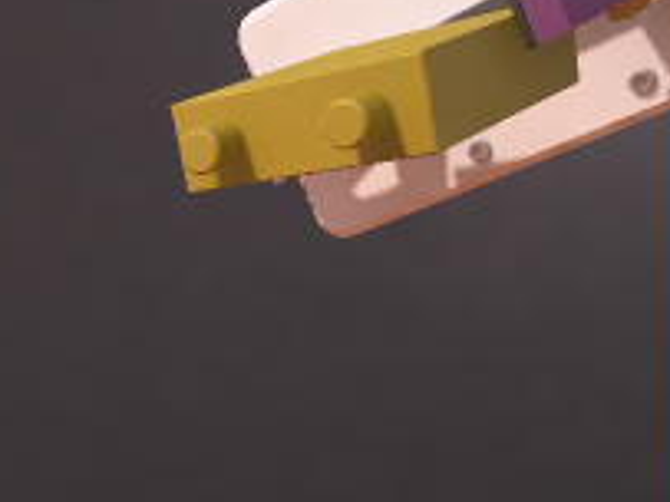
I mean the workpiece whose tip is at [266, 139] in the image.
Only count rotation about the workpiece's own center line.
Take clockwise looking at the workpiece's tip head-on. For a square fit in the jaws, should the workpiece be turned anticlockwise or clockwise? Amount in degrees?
anticlockwise, 14°
